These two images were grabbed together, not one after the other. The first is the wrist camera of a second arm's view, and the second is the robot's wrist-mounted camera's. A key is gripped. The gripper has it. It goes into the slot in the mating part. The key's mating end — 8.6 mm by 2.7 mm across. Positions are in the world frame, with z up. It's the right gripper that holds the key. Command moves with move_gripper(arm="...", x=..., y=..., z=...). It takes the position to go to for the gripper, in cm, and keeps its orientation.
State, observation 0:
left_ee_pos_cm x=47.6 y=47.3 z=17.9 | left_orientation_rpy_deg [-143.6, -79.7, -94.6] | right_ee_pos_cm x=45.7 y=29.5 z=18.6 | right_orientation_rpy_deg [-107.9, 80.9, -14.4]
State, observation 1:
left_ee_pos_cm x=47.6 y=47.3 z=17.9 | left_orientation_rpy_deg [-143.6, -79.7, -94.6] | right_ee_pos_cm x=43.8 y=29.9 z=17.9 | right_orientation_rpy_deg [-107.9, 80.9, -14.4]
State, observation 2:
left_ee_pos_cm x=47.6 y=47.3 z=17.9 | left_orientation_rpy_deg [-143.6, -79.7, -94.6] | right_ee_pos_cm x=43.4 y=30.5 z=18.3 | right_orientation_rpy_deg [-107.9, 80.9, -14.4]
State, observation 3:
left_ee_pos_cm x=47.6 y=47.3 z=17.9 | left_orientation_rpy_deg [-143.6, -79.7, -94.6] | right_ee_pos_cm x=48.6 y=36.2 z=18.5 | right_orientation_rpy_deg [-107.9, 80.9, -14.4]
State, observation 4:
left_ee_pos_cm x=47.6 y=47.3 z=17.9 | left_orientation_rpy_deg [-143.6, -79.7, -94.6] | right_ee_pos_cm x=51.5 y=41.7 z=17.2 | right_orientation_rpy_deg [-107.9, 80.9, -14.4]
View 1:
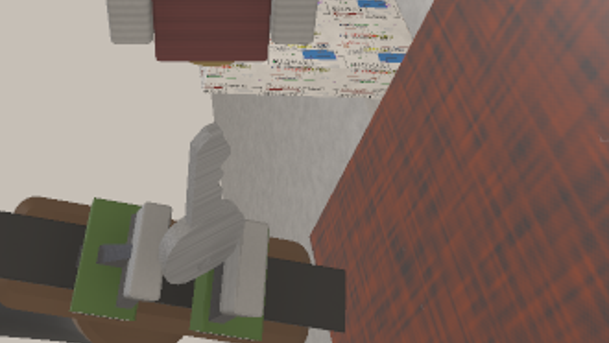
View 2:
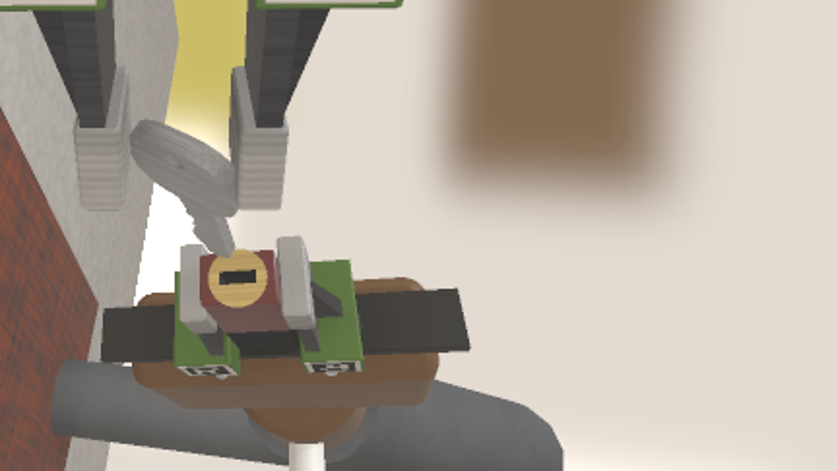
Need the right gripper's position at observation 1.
x=43.8 y=29.9 z=17.9

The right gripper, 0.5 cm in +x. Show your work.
Now at x=51.5 y=41.7 z=17.2
Move by x=0.5 y=0.0 z=0.0
x: 51.5 + 0.5 = 52.0
y: 41.7 + 0.0 = 41.7
z: 17.2 + 0.0 = 17.2
So: move_gripper(arm="right", x=52.0, y=41.7, z=17.2)
